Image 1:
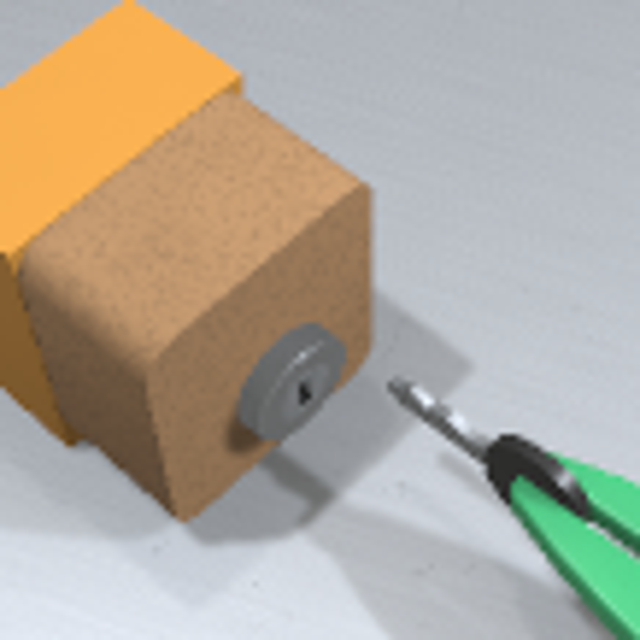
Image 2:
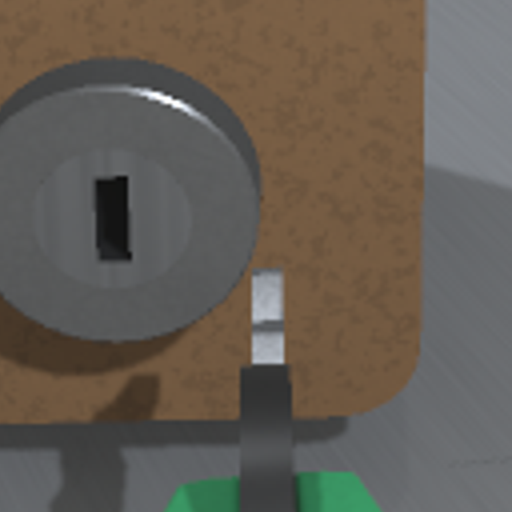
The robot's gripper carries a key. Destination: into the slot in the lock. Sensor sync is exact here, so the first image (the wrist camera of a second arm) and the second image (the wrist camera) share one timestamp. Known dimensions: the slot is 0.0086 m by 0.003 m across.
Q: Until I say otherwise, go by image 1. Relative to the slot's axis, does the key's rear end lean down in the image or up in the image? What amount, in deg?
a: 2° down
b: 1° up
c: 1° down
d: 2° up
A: d

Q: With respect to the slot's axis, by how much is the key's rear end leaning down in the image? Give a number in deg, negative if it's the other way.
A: -2

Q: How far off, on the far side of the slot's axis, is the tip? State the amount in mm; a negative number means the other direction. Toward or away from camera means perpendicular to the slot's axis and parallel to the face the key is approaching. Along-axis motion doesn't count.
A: 5.7

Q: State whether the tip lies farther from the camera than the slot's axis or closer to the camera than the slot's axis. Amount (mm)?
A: 5.7 mm farther
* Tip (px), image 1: [392, 381]
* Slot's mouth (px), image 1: [304, 391]
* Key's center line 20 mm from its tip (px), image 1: [467, 436]
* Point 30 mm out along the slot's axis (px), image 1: [411, 478]
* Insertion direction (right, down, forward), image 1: [-0.71, -0.61, 0.35]
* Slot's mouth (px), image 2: [112, 219]
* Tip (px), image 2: [267, 279]
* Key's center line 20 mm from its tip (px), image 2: [269, 407]
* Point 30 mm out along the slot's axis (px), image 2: [74, 401]
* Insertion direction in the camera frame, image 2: [-0.10, -0.40, 0.91]
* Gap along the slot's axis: 11.7 mm
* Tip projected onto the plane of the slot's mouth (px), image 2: [271, 216]
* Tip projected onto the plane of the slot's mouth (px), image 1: [351, 349]
